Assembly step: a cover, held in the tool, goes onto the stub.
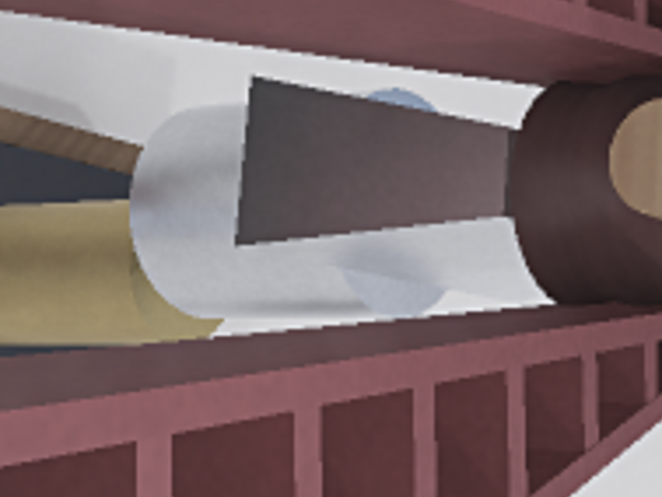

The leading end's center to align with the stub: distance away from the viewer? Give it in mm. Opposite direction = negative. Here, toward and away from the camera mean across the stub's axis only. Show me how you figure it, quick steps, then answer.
Leading end at (211, 212), stub at (186, 271)
Gap along the axis ≈ 7.9 mm
Pushed straight on, it lands at (153, 214)
Its miss has a component of 30.8 px toward the viewer
Scale that way ≈ 6.79 px/mm
Offset = 30.8 / 6.79 = 4.5 mm
Answer: 4.5

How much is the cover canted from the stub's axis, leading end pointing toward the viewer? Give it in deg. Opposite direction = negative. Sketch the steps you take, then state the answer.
If it were straight, the cover would be seen about 48° from end-on
It's seen about 45° from end-on
Its rear end leans 48 - 45 = 3° toward the viewer, so its leading end points away from the viewer
Answer: -3

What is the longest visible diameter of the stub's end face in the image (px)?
148

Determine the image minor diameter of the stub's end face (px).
107

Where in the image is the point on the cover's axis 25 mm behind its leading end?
(402, 203)

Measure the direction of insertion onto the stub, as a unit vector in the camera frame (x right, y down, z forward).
[-0.91, 0.03, 0.42]

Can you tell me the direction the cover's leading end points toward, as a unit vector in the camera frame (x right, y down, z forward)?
[-0.89, 0.03, 0.46]

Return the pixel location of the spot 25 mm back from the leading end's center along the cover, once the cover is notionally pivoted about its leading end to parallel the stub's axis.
(411, 203)
